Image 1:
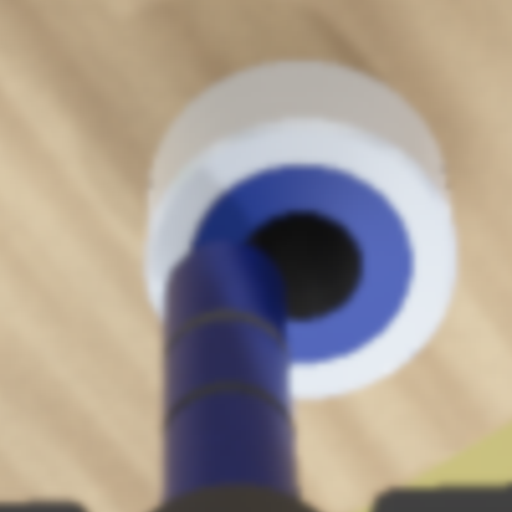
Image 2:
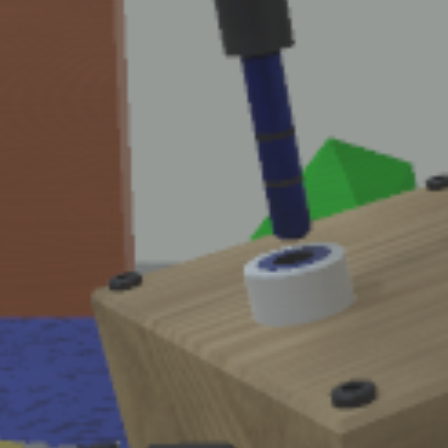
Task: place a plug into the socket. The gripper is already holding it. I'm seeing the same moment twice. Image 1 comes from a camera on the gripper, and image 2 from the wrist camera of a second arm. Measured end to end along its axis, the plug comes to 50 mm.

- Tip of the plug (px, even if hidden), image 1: (223, 289)
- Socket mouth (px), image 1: (301, 266)
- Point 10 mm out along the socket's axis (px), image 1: (305, 357)
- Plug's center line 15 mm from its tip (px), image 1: (228, 426)
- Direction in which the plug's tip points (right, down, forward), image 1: [-0.03, -0.43, 0.90]
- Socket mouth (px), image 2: (293, 258)
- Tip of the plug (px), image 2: (293, 236)
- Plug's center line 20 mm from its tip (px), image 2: (271, 113)
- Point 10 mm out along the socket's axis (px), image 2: (280, 197)
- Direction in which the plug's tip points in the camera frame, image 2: [0.13, 0.93, 0.34]
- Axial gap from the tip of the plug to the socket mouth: 2 mm
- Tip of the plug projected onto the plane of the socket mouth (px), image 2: (296, 251)
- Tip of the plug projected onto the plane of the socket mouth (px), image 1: (223, 268)

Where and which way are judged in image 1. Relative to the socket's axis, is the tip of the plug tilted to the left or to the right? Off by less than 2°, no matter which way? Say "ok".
ok

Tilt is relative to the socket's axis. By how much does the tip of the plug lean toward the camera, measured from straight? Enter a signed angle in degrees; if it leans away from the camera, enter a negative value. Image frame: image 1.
-2°

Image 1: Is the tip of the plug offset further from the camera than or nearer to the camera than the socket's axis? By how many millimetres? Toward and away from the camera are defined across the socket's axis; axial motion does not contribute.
0 mm

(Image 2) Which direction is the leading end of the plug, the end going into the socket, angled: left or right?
left
